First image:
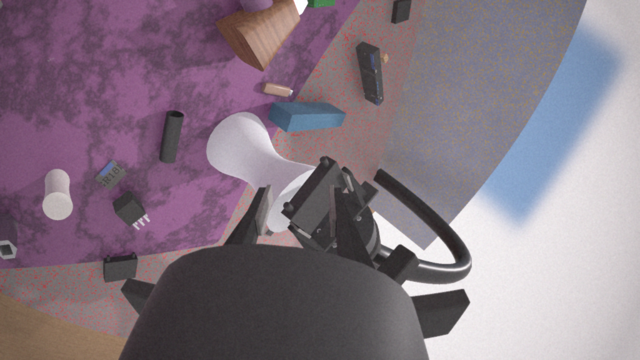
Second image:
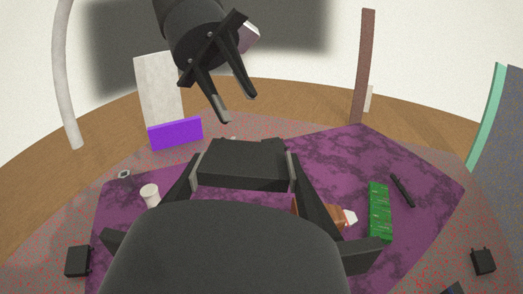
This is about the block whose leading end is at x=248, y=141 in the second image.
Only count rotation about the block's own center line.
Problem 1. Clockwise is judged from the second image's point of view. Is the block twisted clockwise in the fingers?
yes

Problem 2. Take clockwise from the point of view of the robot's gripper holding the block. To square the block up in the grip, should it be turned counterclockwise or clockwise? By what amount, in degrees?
counterclockwise, 6°

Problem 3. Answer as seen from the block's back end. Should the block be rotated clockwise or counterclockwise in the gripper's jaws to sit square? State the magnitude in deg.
counterclockwise, 6°

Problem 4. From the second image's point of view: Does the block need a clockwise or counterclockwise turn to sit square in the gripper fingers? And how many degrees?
counterclockwise, 6°
